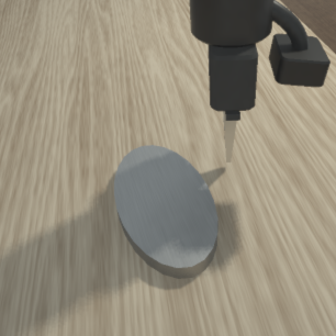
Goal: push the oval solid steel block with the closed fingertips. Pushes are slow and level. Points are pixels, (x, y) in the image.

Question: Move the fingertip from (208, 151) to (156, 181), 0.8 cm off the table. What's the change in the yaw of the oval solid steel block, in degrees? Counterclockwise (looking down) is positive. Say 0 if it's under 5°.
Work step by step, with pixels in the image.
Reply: In the image, it goes mostly left.
The center of mass is at (163, 202).
The push's line passes above the center of mass.
Pushing left, above the center of mass, turns it counterclockwise.
Answer: 18
